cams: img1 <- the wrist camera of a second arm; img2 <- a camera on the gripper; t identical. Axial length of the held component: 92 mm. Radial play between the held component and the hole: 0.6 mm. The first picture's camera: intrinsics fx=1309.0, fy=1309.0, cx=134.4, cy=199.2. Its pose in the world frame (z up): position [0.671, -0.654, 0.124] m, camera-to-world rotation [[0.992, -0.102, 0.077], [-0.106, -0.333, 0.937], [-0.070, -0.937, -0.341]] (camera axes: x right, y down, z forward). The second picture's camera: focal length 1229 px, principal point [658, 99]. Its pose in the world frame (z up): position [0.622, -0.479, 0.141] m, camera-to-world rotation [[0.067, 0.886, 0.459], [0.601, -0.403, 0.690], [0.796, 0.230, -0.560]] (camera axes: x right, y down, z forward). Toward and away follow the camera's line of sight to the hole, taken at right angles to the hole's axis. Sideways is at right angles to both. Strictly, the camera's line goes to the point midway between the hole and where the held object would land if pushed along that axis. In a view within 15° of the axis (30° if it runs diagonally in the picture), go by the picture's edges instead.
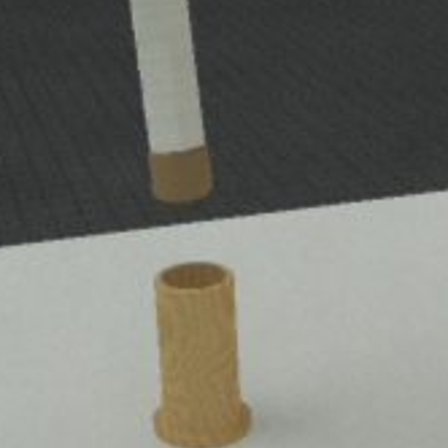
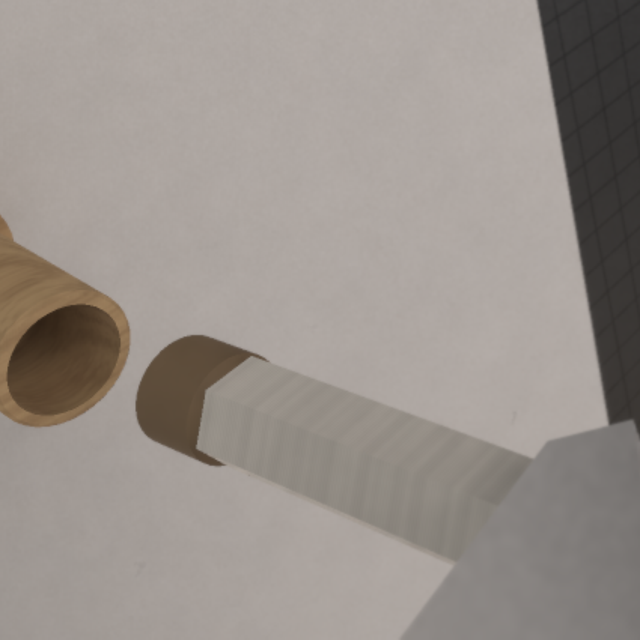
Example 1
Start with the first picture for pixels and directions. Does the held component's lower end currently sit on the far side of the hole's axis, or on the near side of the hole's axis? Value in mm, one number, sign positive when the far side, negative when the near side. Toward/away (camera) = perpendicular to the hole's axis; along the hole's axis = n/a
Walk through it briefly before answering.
The first picture: leading end at [183, 195], hole at [193, 275]
The second picture: leading end at [177, 386], hole at [65, 359]
Let g be the gap along the axis, d the offset away from the first picture's camera, and s the offset to the right in the first picture
s ≈ -0.9 mm
In the first picture it looks 14.4 mm out along the axis: 0.92 g + 0.4 d = 14.4
In the second picture it looks -3.5 mm across the axis (down is positive): -0.83 d + 0.56 s = -3.5
Solving: g = 14.1 mm, d = 3.6 mm
Answer: 3.6
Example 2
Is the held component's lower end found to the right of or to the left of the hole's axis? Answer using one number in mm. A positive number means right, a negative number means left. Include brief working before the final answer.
Leading end at [183, 195], hole at [193, 275]
Gap along the axis ≈ 14.1 mm
Pushed straight in, it lands at [188, 268]
Its miss has a component of 5.0 px left
Scale that way ≈ 5.56 px/mm
Offset = 5.0 / 5.56 = 0.9 mm
Answer: -0.9
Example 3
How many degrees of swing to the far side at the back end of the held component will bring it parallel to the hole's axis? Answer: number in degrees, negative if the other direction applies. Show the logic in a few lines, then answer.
Leading end at [183, 195]
30 mm back along its center line: [161, 27]
If it were straight, that would be at [173, 29]
The difference has a component of 3.5 px to the far side
At about 1.29 px/mm, that's 3.5 / 1.29 = 2.7 mm
Its back end leans asin(2.7 / 30) = 5° that way, so its leading end points to the near side
Answer: -5
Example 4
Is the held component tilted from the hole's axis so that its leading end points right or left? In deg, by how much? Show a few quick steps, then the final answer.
Leading end at [183, 195]
30 mm back along its center line: [161, 27]
If it were straight, that would be at [173, 29]
The difference has a component of 11.8 px left
At about 5.85 px/mm, that's 11.8 / 5.85 = 2.0 mm
Its back end leans asin(2.0 / 30) = 4° that way, so its leading end points right
Answer: 4° right
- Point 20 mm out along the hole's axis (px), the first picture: [187, 170]
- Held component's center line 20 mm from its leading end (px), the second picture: [325, 445]
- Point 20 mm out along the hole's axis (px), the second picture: [181, 436]
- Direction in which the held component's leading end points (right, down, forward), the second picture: [-0.85, -0.14, 0.51]
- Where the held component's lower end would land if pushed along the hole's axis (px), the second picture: [97, 336]
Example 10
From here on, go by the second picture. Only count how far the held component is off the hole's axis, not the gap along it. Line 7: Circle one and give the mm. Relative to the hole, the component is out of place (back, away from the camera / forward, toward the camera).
Back, away from the camera, 1.3 mm
